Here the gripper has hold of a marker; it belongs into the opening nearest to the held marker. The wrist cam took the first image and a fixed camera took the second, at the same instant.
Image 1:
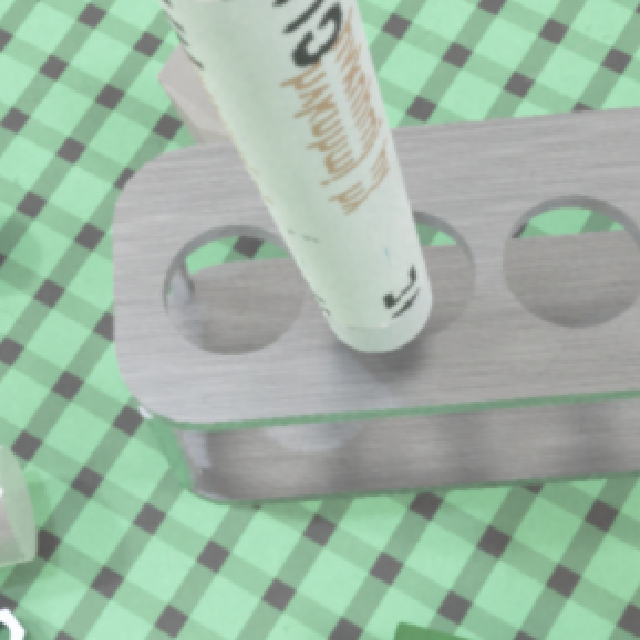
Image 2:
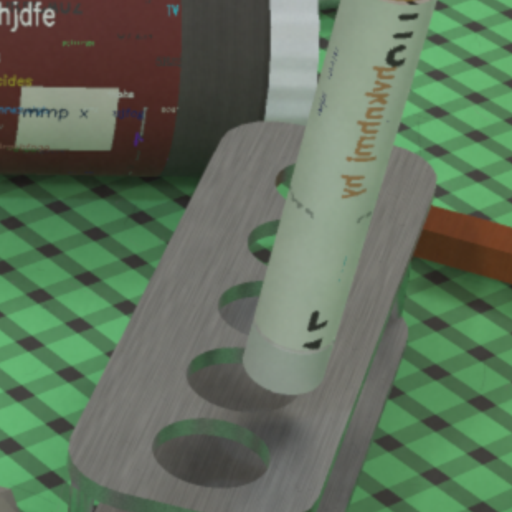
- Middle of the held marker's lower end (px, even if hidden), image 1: [378, 302]
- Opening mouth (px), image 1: [403, 274]
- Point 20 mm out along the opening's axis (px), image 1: [404, 212]
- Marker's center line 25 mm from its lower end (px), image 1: [355, 242]
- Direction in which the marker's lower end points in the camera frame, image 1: [0.18, 0.14, 0.97]
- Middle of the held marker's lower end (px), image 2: [282, 369]
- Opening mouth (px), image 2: [243, 379]
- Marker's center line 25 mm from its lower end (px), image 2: [308, 278]
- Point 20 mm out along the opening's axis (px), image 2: [255, 298]
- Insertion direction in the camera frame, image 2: [-0.05, 0.82, 0.57]
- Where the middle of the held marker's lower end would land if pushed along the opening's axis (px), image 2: [277, 400]
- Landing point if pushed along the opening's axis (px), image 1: [379, 323]

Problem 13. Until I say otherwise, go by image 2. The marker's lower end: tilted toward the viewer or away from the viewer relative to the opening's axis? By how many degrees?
8 deg away

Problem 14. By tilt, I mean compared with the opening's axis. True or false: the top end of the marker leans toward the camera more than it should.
True

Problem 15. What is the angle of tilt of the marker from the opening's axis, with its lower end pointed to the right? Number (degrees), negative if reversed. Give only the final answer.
-5

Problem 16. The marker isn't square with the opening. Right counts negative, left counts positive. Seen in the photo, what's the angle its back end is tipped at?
-5°

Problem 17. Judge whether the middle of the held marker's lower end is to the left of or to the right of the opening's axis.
Right

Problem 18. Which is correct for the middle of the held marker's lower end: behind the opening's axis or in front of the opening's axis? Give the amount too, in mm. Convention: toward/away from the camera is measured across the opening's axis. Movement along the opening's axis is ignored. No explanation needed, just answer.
6 mm in front
